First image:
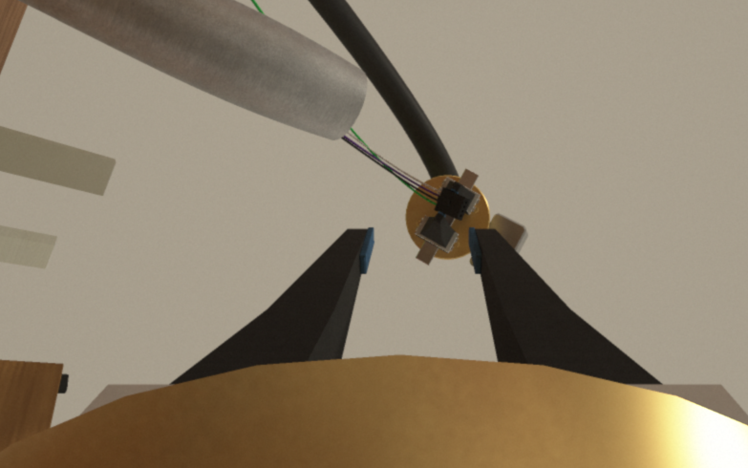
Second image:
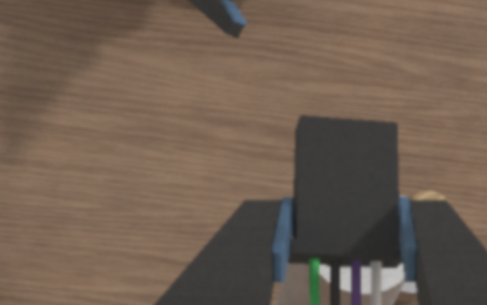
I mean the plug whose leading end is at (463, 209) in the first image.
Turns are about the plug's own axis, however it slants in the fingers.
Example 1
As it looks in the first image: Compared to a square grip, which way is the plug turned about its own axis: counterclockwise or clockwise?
Counterclockwise

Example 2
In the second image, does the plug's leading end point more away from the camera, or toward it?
Away

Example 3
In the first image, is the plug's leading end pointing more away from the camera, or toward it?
Toward

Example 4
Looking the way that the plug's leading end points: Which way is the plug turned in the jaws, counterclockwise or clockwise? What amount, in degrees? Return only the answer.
11 degrees clockwise

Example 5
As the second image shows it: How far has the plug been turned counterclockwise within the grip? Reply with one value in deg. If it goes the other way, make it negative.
-11
